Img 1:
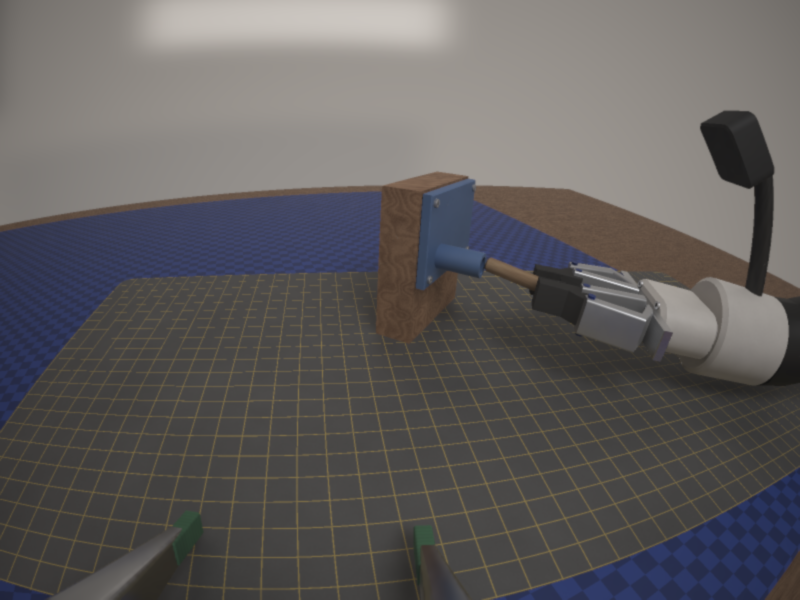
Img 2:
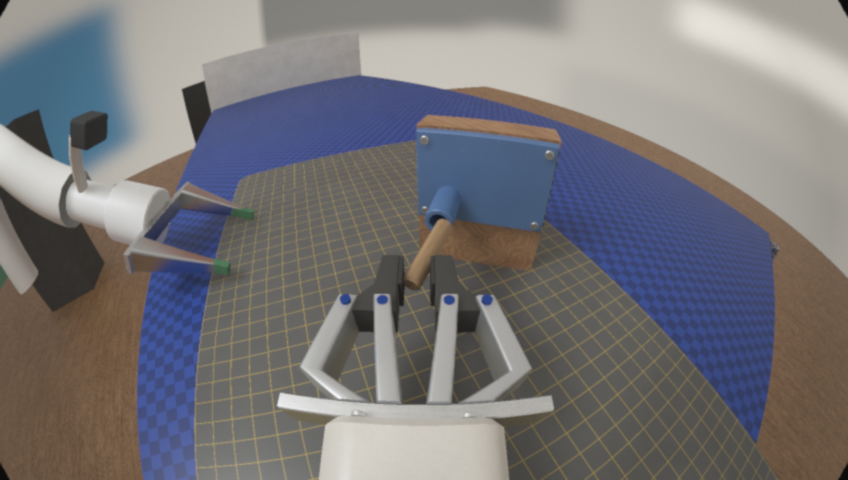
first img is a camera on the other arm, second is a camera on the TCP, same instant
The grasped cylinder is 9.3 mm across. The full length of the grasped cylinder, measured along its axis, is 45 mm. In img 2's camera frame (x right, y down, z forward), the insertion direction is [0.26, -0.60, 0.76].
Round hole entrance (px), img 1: [482, 265]
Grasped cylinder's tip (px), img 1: [487, 263]
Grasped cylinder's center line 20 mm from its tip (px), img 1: [515, 275]
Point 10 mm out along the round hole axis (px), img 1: [497, 269]
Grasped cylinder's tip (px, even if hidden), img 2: [445, 224]
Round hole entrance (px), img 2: [438, 222]
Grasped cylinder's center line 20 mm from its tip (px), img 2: [431, 249]
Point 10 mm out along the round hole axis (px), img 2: [434, 232]
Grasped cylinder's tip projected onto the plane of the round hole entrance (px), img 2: [445, 222]
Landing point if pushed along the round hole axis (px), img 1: [484, 263]

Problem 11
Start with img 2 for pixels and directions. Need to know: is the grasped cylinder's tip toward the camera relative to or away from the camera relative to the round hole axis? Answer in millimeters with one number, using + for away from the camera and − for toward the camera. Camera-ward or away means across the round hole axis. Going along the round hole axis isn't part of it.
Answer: -1.7

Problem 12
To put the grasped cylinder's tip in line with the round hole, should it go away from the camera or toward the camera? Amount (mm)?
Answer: 1.7 mm away

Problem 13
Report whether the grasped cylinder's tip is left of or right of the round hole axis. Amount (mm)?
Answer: 4.0 mm right

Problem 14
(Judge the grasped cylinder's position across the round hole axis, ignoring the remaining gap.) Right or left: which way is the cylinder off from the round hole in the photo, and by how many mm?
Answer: Right, 4.0 mm

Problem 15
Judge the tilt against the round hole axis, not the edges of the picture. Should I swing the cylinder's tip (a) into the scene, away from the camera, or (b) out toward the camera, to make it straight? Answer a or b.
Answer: a

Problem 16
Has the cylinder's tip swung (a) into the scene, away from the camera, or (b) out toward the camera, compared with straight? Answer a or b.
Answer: b
